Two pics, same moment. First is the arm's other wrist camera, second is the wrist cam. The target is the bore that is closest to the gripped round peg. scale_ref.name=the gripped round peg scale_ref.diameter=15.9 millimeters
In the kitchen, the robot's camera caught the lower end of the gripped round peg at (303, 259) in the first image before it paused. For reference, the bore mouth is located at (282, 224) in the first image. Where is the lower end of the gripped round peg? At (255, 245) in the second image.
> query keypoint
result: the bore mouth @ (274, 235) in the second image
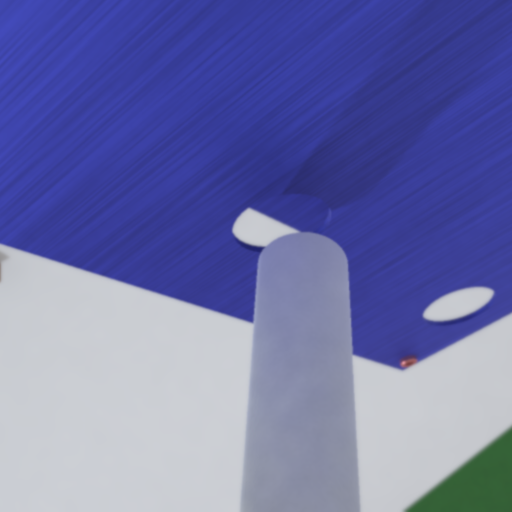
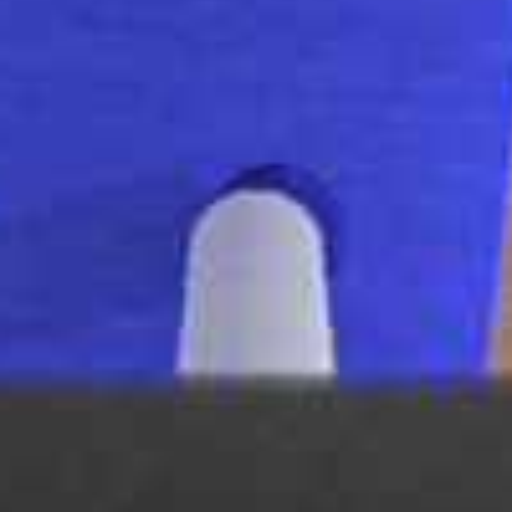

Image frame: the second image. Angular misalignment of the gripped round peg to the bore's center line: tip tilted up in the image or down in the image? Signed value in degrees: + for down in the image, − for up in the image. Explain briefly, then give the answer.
Tip at (255, 245)
20 mm back along its center line: (255, 325)
If it were straight, that would be at (264, 262)
The difference has a component of 64.1 px down in the image
At about 9.15 px/mm, that's 64.1 / 9.15 = 7.0 mm
Its tail end leans asin(7.0 / 20) = 20° that way, so its tip points up in the image
Answer: -20
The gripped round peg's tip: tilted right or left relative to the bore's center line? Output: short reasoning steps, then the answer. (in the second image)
Tip at (255, 245)
20 mm back along its center line: (255, 325)
If it were straight, that would be at (264, 262)
The difference has a component of 8.3 px left
At about 9.18 px/mm, that's 8.3 / 9.18 = 0.9 mm
Its tail end leans asin(0.9 / 20) = 3° that way, so its tip points right
Answer: Right
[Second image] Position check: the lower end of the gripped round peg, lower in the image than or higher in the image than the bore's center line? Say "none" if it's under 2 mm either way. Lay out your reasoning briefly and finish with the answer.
Tip at (255, 245), bore at (274, 235)
Gap along the axis ≈ 9.8 mm
Pushed straight in, it lands at (252, 238)
Its miss has a component of 3.6 px down in the image
Scale that way ≈ 7.62 px/mm
Offset = 3.6 / 7.62 = 0.5 mm
Answer: none
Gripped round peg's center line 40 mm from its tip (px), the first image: (300, 454)
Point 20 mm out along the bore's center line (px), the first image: (305, 318)
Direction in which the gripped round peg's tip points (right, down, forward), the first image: [-0.01, -0.64, 0.77]
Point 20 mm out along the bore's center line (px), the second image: (285, 249)
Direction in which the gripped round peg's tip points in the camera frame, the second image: [0.00, -0.55, 0.83]
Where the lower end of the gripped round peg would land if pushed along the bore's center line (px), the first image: (291, 215)
